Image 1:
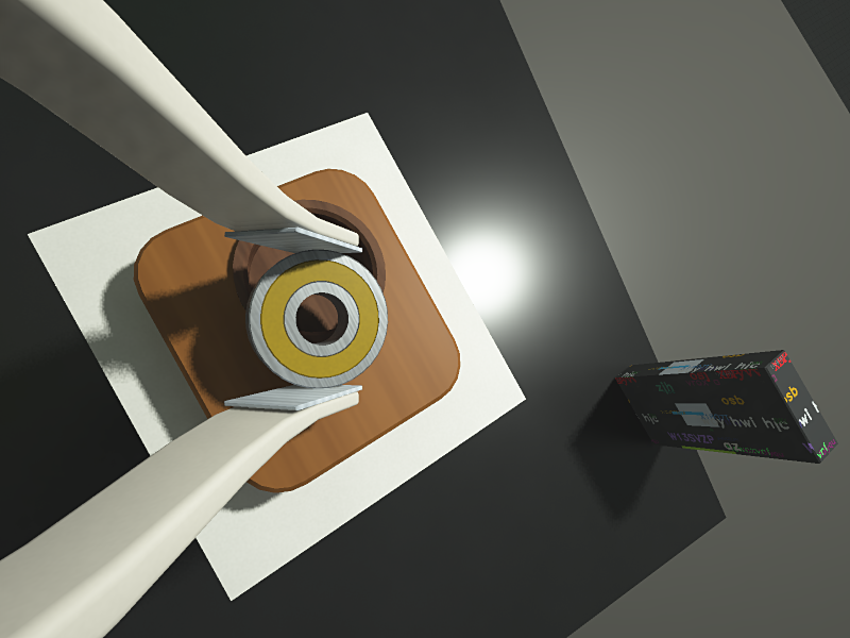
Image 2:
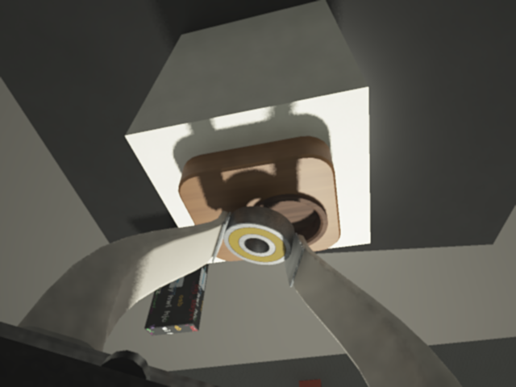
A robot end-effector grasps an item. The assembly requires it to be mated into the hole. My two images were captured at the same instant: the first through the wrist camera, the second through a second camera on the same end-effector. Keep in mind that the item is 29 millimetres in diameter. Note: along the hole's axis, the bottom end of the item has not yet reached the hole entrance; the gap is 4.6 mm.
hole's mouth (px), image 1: x=312, y=270
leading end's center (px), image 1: x=313, y=319
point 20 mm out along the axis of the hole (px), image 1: x=320, y=244
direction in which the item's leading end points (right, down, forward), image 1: [-0.41, 0.00, 0.91]
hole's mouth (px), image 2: x=288, y=226
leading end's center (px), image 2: x=261, y=228
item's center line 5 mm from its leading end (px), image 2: x=258, y=237
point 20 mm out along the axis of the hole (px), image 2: x=290, y=262
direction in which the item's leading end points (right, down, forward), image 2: [0.20, -0.72, 0.67]
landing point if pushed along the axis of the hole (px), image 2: x=261, y=220
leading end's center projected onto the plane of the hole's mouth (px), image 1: x=312, y=322

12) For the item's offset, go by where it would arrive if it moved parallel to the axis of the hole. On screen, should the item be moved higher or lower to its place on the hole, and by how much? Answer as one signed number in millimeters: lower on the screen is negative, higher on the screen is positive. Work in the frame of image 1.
+12.5 mm

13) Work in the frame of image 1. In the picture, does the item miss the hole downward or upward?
It misses downward in the picture.

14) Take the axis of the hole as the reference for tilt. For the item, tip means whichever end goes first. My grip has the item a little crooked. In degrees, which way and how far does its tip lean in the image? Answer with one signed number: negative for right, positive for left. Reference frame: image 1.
7°

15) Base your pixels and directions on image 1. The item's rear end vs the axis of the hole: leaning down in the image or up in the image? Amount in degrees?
down, 9°

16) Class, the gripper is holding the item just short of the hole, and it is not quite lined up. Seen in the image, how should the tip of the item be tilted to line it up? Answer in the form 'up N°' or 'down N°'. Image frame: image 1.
down 9°
